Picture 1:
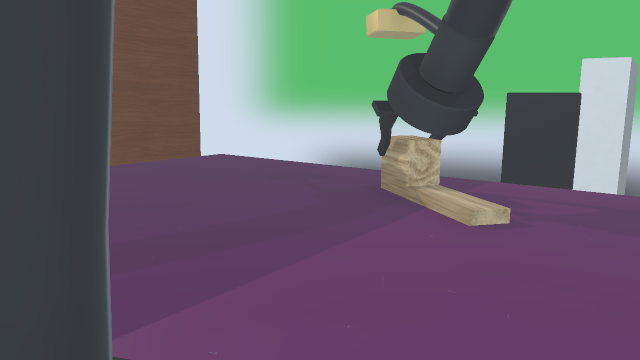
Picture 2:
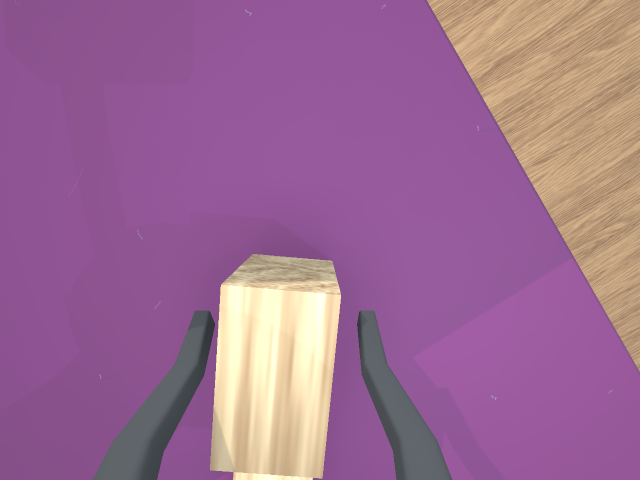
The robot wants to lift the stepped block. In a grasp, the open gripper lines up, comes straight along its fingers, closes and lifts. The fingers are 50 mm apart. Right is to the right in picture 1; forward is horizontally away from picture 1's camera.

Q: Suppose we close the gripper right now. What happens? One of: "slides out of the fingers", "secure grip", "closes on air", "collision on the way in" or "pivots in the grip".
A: secure grip
